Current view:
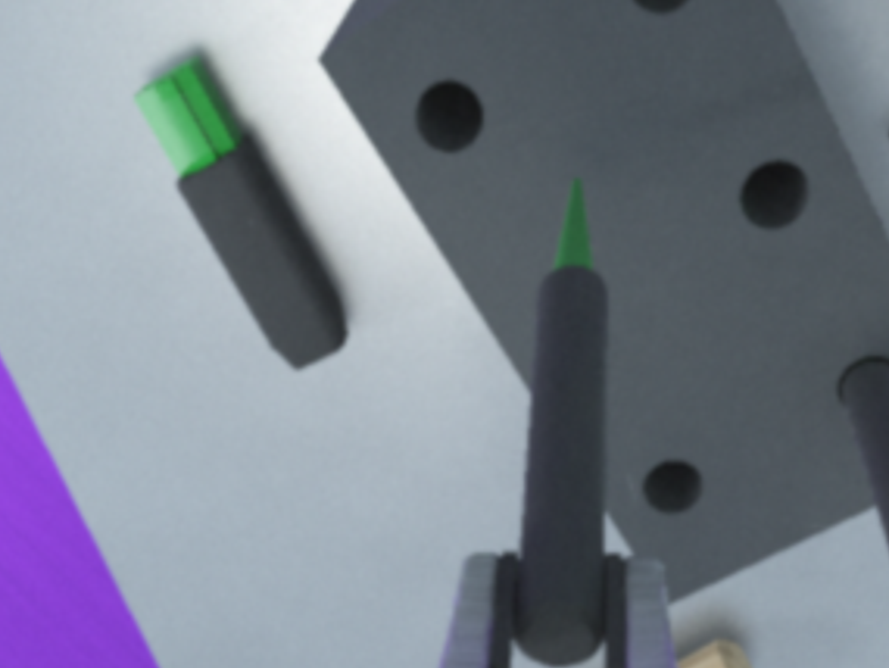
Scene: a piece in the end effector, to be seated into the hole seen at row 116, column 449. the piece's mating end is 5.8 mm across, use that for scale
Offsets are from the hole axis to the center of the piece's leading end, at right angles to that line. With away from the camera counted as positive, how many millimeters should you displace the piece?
-3.8 mm
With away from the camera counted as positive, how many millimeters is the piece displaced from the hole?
3.8 mm
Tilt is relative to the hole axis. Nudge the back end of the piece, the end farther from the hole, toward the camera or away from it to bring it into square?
Toward the camera
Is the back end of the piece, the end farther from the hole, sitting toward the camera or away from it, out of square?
Away from it
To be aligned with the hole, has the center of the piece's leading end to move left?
yes
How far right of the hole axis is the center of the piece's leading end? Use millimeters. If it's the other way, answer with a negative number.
18.7
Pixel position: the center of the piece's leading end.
[577, 181]
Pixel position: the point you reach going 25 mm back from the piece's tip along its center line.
[573, 275]
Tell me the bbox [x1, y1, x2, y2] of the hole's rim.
[415, 80, 483, 152]
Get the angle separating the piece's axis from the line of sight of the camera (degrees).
26
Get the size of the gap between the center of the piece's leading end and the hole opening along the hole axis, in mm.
7.6
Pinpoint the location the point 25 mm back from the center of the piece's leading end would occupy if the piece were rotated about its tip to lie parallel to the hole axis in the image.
[575, 244]
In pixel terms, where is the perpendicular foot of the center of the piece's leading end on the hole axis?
[445, 132]
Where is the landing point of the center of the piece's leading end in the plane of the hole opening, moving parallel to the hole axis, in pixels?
[577, 164]
